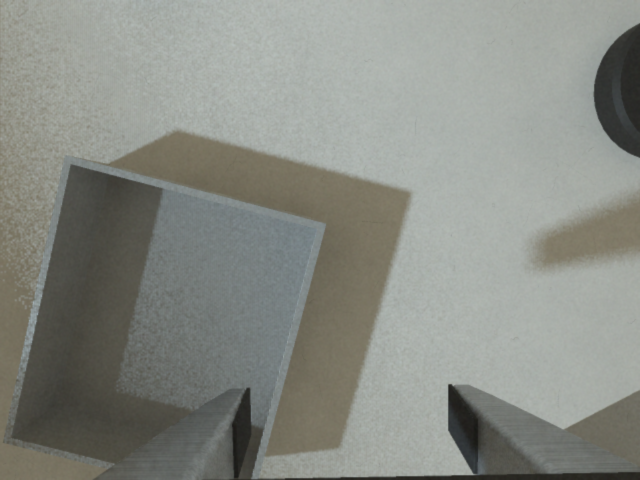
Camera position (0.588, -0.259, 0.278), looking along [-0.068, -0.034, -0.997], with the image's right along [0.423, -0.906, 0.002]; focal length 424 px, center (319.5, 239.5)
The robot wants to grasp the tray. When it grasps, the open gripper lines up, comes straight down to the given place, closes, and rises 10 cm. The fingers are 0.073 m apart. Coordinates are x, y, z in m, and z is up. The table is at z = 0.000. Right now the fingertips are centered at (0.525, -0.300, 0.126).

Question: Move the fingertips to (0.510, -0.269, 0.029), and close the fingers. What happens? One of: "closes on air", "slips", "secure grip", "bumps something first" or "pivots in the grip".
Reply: secure grip

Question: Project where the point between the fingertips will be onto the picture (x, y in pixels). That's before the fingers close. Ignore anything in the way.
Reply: (279, 333)

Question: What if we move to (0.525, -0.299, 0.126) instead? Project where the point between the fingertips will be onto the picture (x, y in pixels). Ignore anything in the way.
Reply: (347, 407)

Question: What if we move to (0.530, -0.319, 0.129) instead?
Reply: (401, 420)
